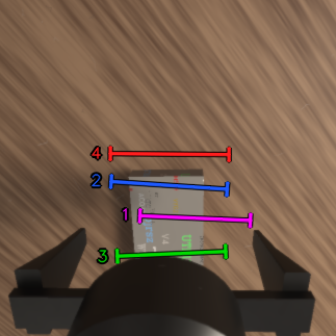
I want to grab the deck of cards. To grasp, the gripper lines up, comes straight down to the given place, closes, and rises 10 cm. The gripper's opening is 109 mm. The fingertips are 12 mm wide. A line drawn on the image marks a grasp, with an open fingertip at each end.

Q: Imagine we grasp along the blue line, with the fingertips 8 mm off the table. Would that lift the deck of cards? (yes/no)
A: yes
